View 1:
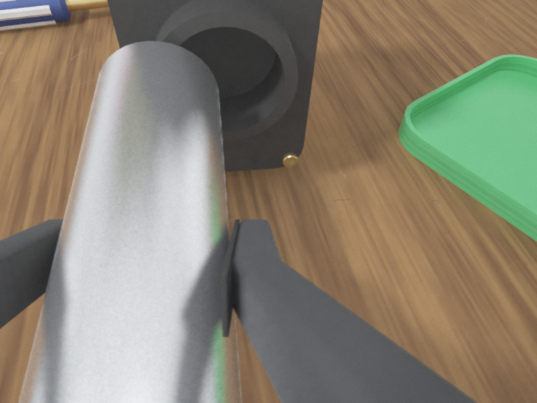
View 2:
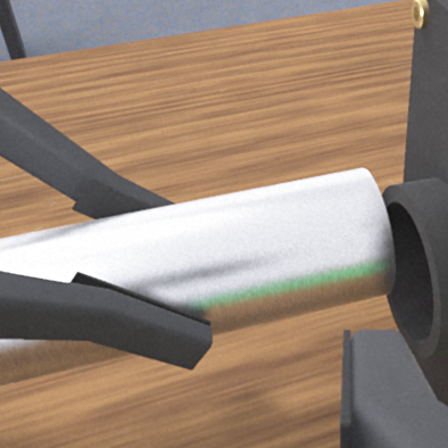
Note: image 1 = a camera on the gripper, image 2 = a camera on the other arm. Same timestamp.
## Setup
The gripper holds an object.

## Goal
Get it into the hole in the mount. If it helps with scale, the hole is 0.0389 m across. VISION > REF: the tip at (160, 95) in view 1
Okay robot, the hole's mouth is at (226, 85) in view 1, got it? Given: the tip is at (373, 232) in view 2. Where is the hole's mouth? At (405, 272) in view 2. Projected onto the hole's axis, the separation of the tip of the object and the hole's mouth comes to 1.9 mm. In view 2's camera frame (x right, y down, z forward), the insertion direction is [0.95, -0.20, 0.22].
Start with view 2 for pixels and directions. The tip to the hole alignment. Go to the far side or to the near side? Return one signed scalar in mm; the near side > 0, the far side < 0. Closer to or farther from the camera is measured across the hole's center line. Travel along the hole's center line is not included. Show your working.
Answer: View 2: tip at (373, 232), hole at (405, 272)
View 1: tip at (160, 95), hole at (226, 85)
Let g be the gap along the axis, d the offset away from view 2's camera, and s the offset downward in view 2
s ≈ -13.0 mm
In view 2 it looks 6.9 mm out along the axis: 0.95 g + 0.31 d + 0.01 s = 6.9
In view 1 it looks -21.5 mm across the axis (right is positive): -0.77 d + 0.64 s = -21.5
Solving: g = 1.8 mm, d = 17.1 mm
So: 17.1

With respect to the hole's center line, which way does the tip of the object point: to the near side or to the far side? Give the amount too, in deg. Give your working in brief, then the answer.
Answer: If it were straight, the object would be seen about 74° from end-on
It's seen about 75° from end-on
Its tail end leans 75 - 74 = 1° to the far side, so its tip points to the near side
So: near side, 1°

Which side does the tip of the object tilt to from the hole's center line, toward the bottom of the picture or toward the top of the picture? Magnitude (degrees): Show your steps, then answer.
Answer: Tip at (373, 232)
50 mm back along its center line: (203, 268)
If it were straight, that would be at (202, 264)
The difference has a component of 4.3 px toward the bottom of the picture
At about 3.6 px/mm, that's 4.3 / 3.6 = 1.2 mm
Its tail end leans asin(1.2 / 50) = 1° that way, so its tip points toward the top of the picture
So: up, 1°
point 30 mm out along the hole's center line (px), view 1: (231, 145)
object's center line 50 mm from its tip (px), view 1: (150, 220)
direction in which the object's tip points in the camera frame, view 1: [-0.11, -0.77, 0.62]
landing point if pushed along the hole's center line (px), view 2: (379, 230)
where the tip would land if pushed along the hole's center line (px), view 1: (160, 92)

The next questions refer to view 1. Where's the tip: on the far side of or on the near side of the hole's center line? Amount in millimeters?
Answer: far side, 4.0 mm

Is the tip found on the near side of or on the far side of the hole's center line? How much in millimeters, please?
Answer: far side, 4.0 mm
